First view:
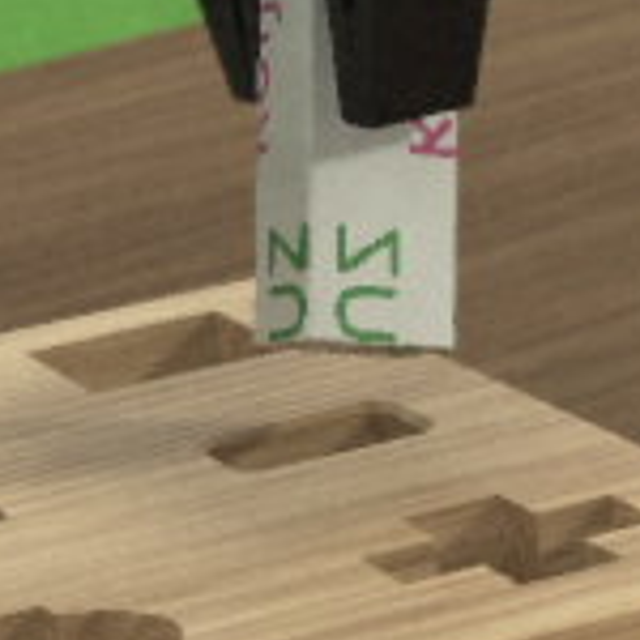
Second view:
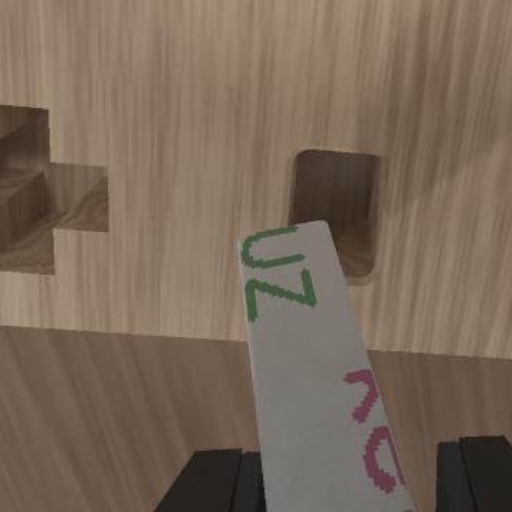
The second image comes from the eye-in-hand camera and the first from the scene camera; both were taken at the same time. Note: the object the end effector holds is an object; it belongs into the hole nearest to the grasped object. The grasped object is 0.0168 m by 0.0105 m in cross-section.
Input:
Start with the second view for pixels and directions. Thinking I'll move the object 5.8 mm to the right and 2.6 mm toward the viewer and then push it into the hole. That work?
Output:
No. Swing the object's tail end 15 deg to the left and 16 deg toward the viewer, pivoting on its leading end. Turn it 8 deg clockwise, as seen from its tail end. Then make that move, and slide it straight in.
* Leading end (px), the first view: (353, 349)
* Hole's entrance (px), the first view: (315, 435)
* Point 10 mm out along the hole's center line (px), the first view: (302, 335)
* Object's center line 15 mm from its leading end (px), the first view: (356, 191)
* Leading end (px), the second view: (286, 273)
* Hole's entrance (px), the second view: (335, 219)
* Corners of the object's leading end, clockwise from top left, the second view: (236, 234), (327, 217), (328, 306), (248, 324)
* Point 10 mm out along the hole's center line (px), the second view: (335, 261)
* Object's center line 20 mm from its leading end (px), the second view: (320, 449)
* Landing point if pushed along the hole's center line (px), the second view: (292, 233)
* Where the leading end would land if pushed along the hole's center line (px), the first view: (365, 441)

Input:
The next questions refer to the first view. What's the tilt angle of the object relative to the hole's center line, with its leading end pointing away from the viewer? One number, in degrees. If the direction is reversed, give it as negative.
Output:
-20

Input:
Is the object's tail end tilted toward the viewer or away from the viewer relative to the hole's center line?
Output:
Away

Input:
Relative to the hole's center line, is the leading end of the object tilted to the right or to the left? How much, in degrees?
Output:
Left, 8 deg

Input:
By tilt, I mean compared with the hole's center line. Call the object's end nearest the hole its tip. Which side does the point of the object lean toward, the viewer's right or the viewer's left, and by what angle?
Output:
The viewer's left, 8°

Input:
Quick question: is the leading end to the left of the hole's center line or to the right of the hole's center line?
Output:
Right

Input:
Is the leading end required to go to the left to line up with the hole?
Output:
Yes
